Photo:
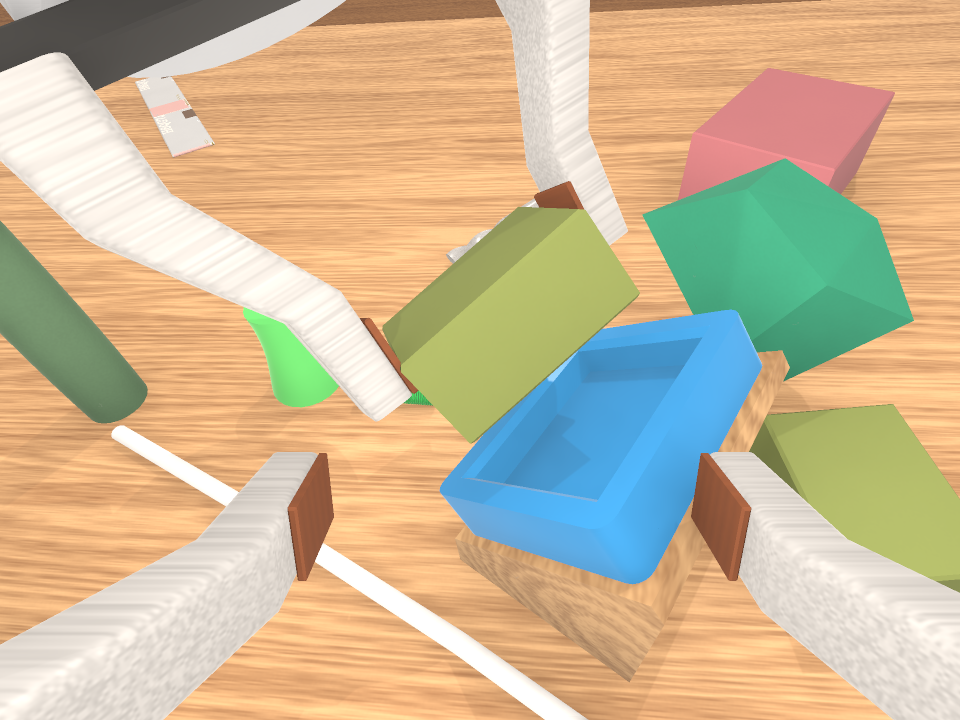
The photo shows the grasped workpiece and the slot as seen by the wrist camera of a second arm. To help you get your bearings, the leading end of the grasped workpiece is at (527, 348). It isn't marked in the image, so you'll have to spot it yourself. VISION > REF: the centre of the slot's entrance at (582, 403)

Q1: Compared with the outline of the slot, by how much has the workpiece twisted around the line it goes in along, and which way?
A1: Clockwise, 29°.

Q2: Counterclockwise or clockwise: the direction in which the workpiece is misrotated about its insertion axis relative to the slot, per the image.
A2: clockwise

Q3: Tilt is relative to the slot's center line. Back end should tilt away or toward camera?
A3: away

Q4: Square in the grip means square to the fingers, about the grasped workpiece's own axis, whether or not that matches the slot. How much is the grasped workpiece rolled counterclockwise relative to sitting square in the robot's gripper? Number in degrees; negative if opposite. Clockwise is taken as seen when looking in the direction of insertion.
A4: -14

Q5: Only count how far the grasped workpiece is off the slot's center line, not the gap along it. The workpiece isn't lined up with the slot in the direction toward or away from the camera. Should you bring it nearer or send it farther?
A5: Nearer

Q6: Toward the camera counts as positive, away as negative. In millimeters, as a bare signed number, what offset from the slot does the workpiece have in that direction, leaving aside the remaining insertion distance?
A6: -5
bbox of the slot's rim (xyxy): [470, 331, 699, 493]
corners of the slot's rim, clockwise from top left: (574, 346), (699, 331), (593, 493), (470, 472)
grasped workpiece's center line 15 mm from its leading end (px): (488, 300)
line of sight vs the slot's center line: 61°
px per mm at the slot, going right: 4.3

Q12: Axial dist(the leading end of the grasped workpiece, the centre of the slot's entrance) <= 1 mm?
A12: no
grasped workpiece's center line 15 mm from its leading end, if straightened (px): (492, 295)
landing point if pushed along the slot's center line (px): (563, 403)
